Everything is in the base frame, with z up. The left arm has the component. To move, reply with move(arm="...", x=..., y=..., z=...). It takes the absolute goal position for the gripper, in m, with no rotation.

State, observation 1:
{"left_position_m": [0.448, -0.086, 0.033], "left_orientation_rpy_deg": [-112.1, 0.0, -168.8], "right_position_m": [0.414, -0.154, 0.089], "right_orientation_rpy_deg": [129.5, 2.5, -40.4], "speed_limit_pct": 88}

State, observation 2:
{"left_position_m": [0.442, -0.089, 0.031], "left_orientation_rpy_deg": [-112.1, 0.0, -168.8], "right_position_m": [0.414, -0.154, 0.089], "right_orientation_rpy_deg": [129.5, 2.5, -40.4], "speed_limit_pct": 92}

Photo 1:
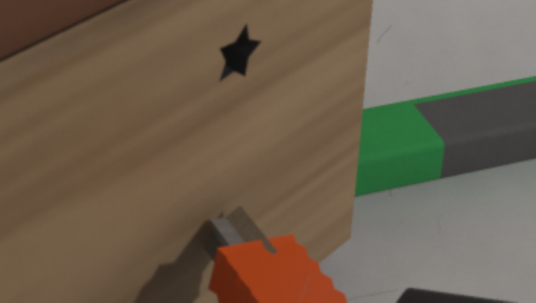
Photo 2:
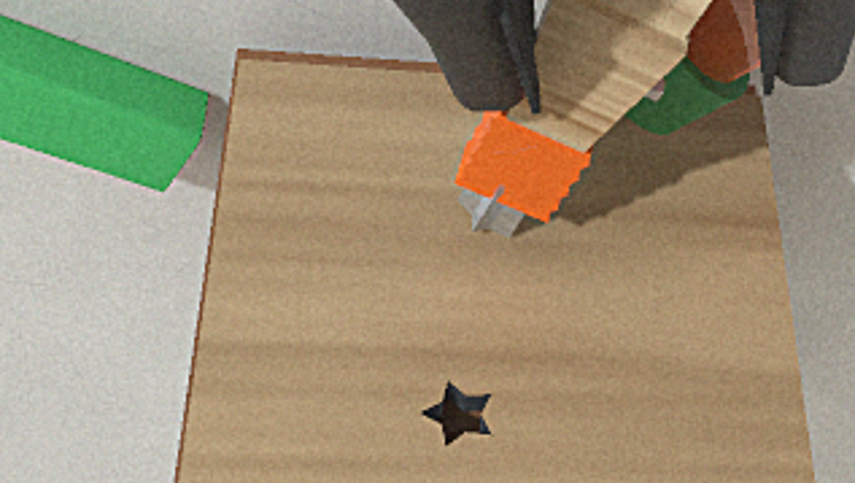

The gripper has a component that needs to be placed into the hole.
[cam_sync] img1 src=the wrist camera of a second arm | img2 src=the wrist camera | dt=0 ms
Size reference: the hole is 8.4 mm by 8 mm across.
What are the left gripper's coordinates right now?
[0.442, -0.089, 0.031]

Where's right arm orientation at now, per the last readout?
[129.5, 2.5, -40.4]

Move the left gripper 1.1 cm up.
move(arm="left", x=0.442, y=-0.089, z=0.042)
